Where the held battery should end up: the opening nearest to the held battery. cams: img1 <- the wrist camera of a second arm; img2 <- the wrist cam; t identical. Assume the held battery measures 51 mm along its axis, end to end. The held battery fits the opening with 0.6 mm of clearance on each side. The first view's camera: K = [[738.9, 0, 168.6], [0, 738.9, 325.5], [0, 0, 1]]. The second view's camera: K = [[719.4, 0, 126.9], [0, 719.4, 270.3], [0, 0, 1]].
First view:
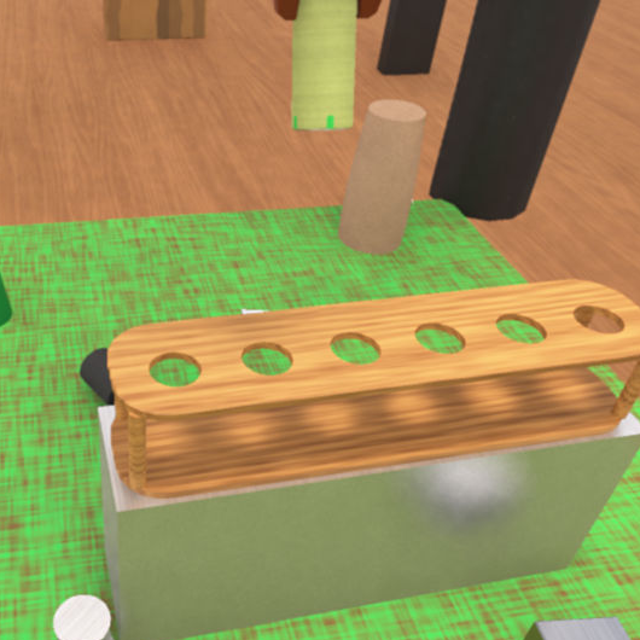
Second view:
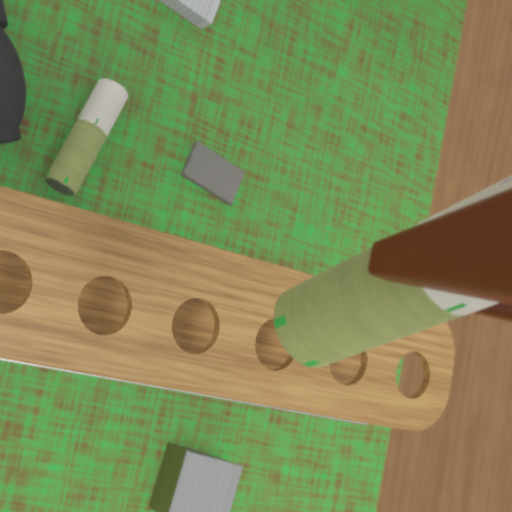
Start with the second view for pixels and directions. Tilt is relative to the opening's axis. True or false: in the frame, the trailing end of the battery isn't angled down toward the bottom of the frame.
True

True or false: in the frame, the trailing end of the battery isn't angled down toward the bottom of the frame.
True

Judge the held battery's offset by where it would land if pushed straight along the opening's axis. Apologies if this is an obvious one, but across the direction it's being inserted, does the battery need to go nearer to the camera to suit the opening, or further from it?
nearer

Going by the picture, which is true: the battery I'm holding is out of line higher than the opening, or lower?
lower

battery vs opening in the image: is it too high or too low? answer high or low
low

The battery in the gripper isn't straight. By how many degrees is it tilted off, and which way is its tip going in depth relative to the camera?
3°, tip toward the camera

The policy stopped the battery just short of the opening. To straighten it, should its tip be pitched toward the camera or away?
Its tip should be pitched away from the camera.
